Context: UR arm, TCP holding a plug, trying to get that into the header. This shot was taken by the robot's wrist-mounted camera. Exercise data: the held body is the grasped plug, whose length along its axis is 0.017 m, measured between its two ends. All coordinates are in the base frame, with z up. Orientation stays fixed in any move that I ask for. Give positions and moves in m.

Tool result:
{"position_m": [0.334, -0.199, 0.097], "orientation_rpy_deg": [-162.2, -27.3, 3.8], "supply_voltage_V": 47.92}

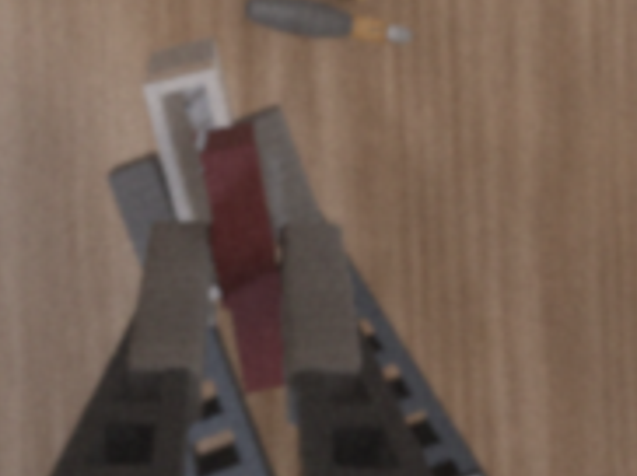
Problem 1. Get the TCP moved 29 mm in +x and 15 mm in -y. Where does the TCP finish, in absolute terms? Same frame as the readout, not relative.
[0.363, -0.214, 0.097]
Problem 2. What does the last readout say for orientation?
[-162.2, -27.3, 3.8]
